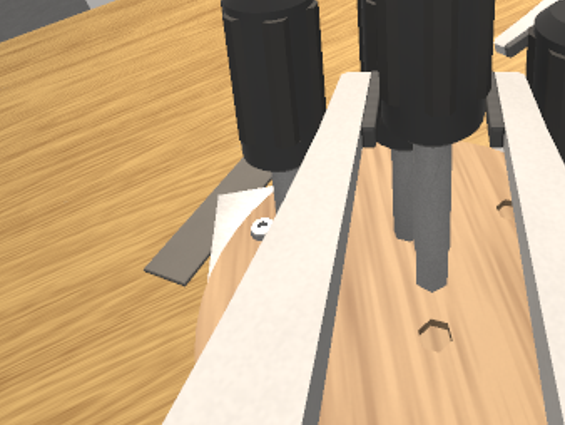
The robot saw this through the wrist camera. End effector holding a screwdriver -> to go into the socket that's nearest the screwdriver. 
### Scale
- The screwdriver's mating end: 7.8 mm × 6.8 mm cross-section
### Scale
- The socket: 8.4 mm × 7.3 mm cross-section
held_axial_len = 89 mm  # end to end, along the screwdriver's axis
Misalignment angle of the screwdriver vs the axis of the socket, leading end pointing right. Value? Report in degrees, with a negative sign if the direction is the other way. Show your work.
Leading end at (432, 278)
50 mm back along its center line: (432, 89)
If it were straight, that would be at (431, 85)
The difference has a component of 1.1 px right
At about 5.19 px/mm, that's 1.1 / 5.19 = 0.2 mm
Its rear end leans asin(0.2 / 50) = 0° that way
=> 0

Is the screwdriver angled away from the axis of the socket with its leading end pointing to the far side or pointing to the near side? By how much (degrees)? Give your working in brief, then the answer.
If it were straight, the screwdriver would be seen about 40° from end-on
It's seen about 39° from end-on
Its rear end leans 40 - 39 = 1° to the near side, so its leading end points to the far side
=> 1 degree to the far side

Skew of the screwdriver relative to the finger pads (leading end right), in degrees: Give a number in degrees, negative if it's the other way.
0

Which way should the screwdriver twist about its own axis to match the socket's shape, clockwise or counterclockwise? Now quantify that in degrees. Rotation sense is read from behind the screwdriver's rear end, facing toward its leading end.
14 degrees counterclockwise
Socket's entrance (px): (435, 335)
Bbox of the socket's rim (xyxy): [418, 319, 452, 352]
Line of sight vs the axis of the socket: 36 degrees
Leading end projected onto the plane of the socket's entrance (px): (432, 334)
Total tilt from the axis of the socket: 1 degree
